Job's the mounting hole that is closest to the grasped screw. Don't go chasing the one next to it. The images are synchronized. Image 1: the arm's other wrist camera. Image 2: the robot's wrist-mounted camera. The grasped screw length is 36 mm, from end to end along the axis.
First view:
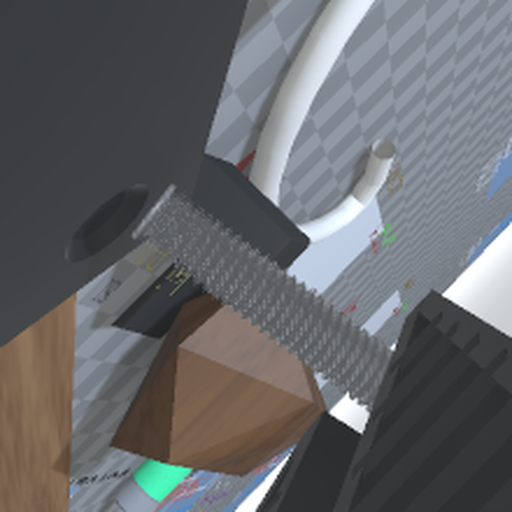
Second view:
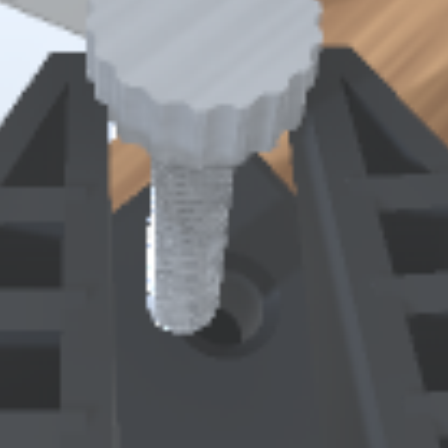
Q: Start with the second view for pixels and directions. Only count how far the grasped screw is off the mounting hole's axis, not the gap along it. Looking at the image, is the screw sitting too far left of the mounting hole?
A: Yes

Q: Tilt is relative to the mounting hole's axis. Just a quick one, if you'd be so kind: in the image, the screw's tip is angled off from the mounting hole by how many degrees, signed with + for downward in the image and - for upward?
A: +19°

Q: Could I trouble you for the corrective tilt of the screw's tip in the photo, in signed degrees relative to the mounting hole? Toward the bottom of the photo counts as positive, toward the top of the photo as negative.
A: -19°
